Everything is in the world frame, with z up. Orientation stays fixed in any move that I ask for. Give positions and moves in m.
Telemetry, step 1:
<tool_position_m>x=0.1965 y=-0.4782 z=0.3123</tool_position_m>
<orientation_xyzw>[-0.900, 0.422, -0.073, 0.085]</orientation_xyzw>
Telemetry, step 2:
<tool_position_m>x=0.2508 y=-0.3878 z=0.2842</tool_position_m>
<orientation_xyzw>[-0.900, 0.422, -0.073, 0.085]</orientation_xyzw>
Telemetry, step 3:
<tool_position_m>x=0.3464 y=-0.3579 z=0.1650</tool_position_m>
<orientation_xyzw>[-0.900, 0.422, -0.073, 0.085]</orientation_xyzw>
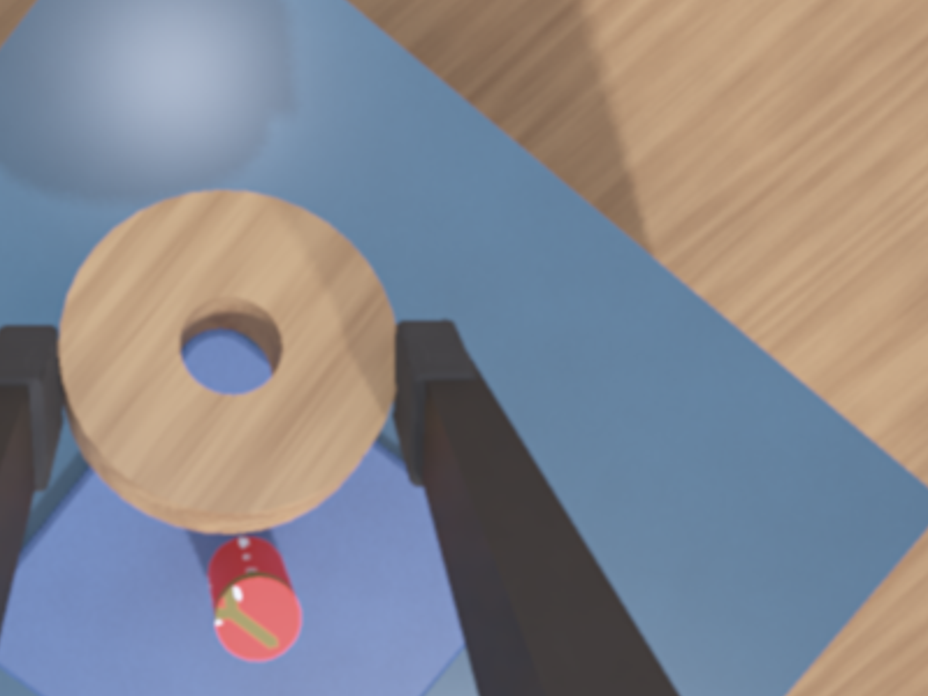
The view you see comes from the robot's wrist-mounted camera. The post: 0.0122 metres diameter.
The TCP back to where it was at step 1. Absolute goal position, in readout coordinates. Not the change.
x=0.1965 y=-0.4782 z=0.3123
